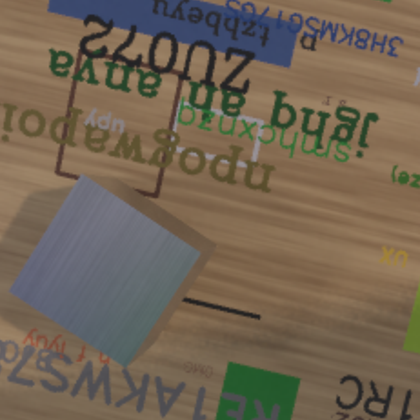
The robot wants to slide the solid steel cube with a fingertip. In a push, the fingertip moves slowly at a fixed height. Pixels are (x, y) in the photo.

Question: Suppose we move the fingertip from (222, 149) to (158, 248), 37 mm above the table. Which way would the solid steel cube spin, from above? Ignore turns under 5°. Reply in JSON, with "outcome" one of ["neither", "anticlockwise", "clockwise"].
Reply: {"outcome": "clockwise"}
